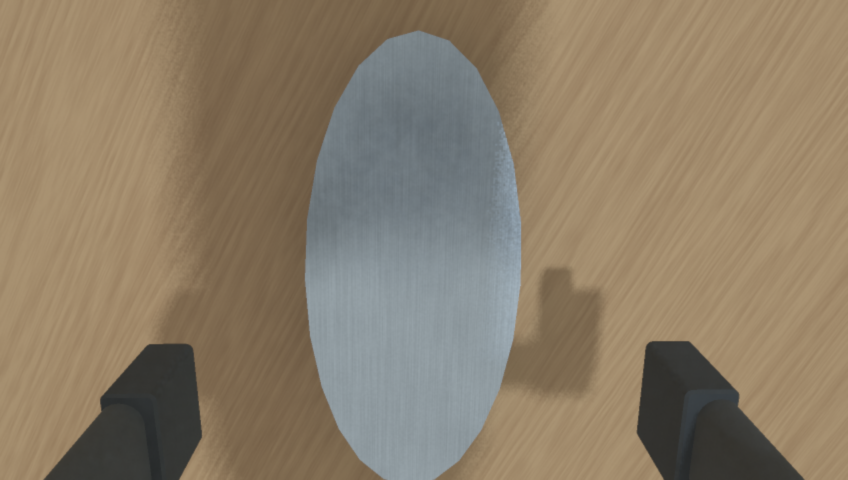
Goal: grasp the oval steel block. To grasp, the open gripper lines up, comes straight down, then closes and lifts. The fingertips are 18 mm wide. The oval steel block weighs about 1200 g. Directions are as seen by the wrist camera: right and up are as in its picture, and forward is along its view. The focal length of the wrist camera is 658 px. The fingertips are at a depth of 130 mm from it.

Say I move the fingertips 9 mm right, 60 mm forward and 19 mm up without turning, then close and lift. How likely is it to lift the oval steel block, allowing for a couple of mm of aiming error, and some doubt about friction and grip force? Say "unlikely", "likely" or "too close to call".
too close to call

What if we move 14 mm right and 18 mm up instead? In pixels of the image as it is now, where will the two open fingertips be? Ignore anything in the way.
(267, 298) and (708, 296)

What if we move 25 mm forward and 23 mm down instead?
(234, 465) and (605, 461)
